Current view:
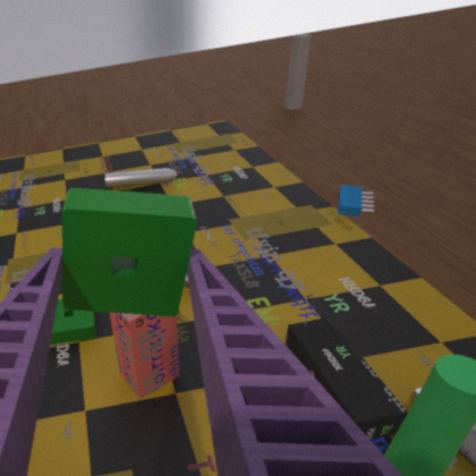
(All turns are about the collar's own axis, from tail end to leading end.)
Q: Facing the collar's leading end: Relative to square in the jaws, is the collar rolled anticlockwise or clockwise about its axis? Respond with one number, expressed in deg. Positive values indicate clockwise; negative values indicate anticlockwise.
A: -4
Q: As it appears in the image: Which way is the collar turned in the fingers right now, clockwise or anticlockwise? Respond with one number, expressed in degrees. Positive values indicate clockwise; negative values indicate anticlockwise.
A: +4
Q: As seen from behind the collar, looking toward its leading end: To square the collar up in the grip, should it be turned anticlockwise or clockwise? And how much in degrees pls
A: anticlockwise, 4°
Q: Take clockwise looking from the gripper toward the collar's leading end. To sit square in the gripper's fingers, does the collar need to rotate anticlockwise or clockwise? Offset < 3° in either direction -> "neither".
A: anticlockwise
